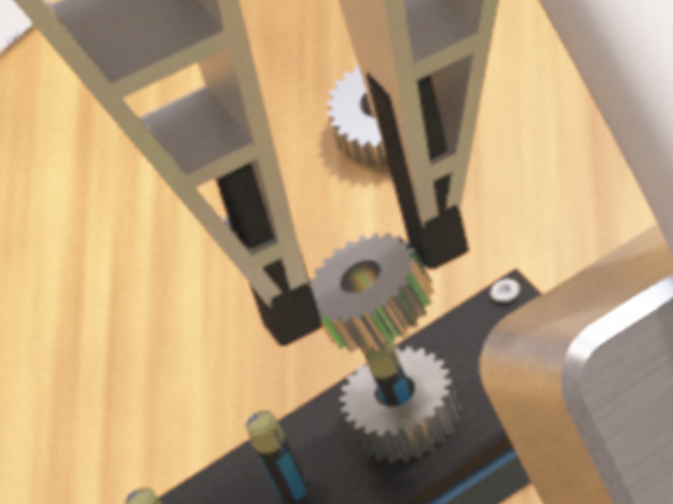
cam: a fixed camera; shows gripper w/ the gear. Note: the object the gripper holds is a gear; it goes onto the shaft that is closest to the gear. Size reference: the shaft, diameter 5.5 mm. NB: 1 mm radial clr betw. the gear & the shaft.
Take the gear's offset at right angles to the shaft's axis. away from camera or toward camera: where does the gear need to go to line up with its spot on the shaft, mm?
away from camera, 1.3 mm

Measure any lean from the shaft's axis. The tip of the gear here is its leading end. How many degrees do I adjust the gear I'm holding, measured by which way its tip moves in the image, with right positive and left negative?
-8°

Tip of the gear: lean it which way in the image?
Left

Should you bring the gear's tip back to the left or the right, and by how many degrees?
The left, 8°

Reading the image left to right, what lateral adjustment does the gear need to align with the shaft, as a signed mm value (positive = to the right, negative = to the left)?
-2.8 mm

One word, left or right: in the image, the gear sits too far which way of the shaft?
right

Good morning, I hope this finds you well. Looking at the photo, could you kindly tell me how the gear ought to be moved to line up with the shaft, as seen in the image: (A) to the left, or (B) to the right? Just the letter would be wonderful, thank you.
A

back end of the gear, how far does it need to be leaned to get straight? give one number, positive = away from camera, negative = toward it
-5°

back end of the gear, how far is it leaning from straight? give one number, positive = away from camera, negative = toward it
+5°

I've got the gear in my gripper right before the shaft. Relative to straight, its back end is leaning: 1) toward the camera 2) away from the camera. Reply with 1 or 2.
2
